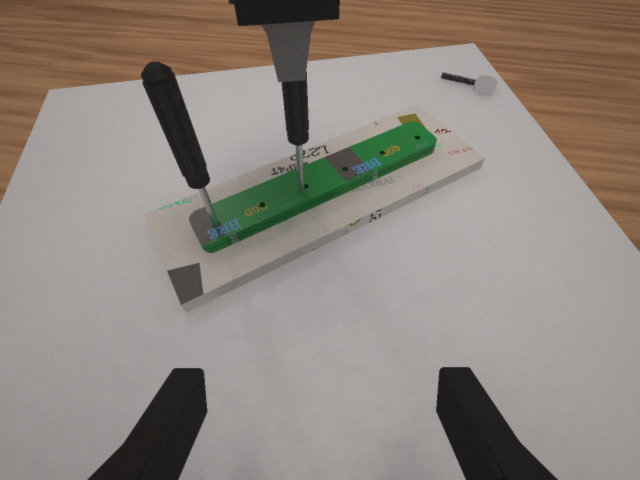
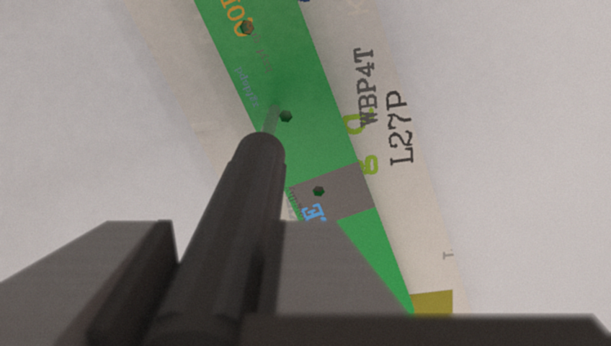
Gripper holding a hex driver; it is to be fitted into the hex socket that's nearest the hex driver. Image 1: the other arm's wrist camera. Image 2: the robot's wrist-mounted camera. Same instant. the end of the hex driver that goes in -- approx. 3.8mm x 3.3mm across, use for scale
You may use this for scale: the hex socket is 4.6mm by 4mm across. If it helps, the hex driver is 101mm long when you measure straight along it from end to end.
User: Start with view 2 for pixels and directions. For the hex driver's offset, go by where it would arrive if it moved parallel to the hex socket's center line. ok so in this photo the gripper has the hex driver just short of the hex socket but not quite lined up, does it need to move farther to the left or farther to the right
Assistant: farther to the right
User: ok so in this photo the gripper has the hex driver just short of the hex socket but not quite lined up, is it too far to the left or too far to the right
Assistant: too far to the left
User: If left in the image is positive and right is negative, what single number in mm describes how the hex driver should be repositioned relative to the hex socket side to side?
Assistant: -4 mm
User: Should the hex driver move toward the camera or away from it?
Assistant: away
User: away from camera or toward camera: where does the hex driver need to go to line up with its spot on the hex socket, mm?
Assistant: away from camera, 1 mm
